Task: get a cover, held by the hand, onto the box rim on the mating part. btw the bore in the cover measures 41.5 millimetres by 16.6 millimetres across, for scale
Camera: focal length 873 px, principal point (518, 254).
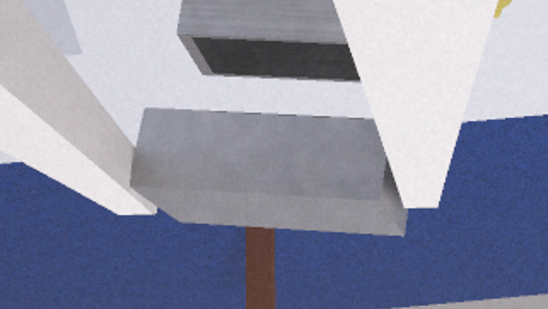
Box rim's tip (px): (295, 60)
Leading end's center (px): (285, 136)
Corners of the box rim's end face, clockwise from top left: (176, 33), (396, 44), (403, 84), (202, 75)
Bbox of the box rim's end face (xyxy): [176, 33, 403, 84]
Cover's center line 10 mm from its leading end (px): (277, 185)
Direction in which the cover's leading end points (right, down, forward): [0.09, -0.96, 0.26]
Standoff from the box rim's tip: 16.2 mm
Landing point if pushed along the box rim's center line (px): (294, 60)
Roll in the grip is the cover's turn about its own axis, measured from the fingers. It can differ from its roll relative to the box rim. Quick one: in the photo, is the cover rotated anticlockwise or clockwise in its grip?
It's rotated anticlockwise in its grip.
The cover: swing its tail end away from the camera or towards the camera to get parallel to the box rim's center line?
Towards
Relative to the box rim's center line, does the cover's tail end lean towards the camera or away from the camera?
Away
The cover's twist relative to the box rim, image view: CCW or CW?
CCW
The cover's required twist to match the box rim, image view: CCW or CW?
CW
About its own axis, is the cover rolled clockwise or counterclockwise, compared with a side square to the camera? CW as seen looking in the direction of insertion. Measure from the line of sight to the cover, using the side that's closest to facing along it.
Counterclockwise
